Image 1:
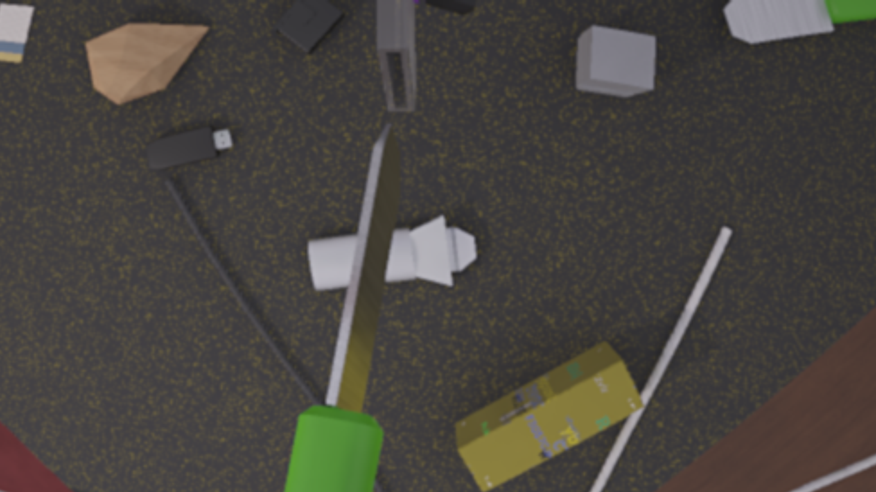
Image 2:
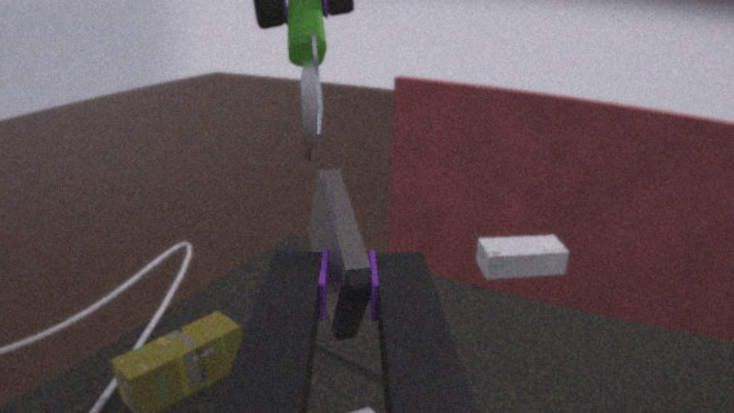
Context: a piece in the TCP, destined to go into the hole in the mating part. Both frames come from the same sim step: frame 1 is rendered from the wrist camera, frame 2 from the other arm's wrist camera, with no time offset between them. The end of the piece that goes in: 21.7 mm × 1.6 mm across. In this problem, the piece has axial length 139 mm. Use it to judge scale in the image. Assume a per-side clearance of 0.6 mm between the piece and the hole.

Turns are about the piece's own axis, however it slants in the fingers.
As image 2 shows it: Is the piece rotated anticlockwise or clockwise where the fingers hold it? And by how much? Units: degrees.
16 deg clockwise
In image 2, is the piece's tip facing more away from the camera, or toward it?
toward
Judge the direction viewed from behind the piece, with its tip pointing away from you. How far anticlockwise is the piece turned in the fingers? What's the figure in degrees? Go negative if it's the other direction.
16
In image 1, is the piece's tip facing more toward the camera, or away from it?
away
